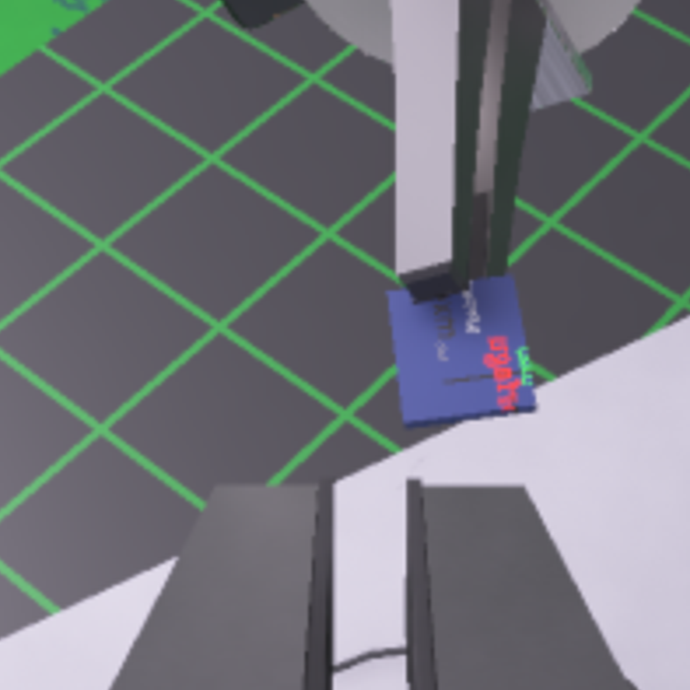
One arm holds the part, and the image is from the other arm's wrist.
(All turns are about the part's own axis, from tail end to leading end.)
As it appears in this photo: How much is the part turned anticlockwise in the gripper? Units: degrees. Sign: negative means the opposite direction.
-21

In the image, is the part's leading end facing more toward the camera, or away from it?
toward

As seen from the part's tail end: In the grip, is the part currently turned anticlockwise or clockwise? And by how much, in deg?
anticlockwise, 21 degrees

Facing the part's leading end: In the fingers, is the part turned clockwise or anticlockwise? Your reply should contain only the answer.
clockwise

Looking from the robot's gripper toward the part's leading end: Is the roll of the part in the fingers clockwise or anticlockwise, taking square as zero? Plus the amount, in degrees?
anticlockwise, 21 degrees
